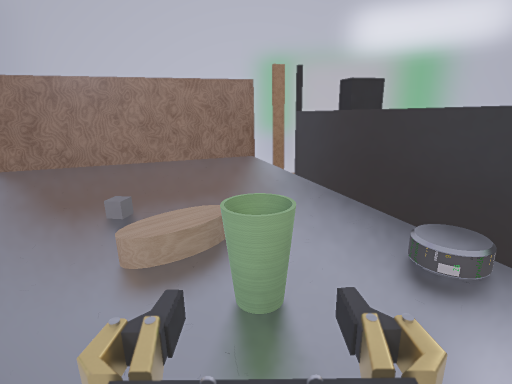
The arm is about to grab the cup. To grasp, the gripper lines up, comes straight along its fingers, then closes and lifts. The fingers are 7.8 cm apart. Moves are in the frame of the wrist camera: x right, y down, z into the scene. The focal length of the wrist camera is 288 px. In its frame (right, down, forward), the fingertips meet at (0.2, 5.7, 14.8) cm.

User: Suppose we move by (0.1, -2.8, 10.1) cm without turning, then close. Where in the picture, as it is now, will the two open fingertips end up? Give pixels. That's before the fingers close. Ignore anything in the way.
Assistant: (214, 227) and (304, 225)

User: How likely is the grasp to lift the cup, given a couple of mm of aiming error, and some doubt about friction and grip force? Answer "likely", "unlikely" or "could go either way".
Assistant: unlikely
